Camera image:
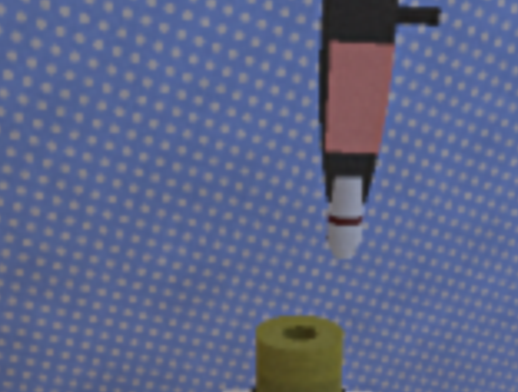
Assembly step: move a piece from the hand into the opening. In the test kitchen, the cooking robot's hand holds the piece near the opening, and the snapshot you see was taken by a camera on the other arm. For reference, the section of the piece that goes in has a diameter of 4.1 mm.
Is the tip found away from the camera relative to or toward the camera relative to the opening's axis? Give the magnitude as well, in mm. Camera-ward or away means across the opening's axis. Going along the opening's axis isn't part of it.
toward, 1.1 mm

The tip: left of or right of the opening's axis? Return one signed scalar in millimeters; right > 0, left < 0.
4.7

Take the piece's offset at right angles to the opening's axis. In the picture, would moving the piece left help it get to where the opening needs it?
Yes

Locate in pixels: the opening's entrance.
[300, 332]

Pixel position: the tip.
[342, 256]

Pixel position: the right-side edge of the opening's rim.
[318, 332]

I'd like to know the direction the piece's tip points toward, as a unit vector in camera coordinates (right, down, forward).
[-0.04, 0.88, 0.48]

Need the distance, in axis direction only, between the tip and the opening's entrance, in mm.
10.3 mm

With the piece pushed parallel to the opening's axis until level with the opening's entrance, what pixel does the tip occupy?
[338, 337]

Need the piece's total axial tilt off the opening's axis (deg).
1°
